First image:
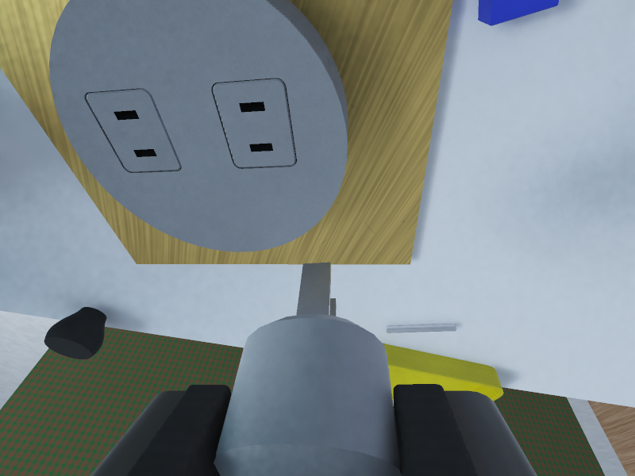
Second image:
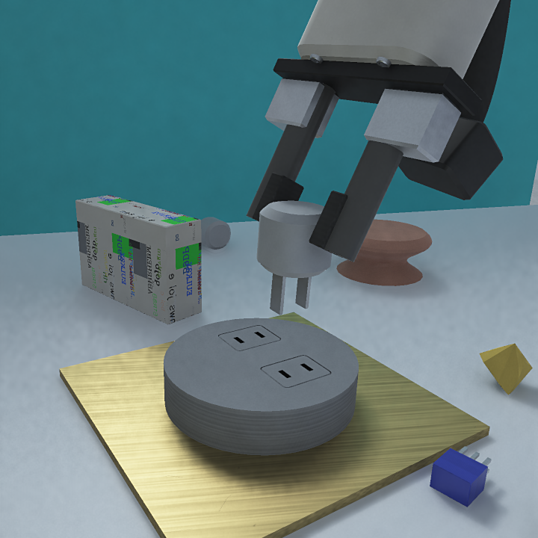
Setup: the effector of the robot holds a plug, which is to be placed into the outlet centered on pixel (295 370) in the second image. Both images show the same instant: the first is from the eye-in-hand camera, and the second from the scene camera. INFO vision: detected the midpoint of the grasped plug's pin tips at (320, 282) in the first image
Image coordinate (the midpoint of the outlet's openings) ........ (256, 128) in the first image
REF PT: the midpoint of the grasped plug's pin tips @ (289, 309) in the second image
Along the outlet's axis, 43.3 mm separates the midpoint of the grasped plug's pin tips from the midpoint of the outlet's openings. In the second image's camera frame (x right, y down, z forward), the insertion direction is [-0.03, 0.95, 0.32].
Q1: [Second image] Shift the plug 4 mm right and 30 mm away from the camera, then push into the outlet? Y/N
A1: No. Tilt the plug's tail end 2 degrees left, pivoting on its tip. Turn it 3 degrees clockwise, as seen from its tail end. Then make that move, and slide it straight in.
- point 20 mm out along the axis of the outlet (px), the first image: (239, 158)
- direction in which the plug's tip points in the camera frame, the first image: [0.06, -0.64, 0.77]
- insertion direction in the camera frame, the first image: [0.09, -0.66, 0.74]
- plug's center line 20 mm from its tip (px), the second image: (293, 260)
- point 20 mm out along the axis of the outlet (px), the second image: (297, 331)
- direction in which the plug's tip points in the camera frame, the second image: [-0.08, 0.94, 0.33]
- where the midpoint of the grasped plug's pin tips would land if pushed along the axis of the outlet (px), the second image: (284, 405)
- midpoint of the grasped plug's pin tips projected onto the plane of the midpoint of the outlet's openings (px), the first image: (330, 186)
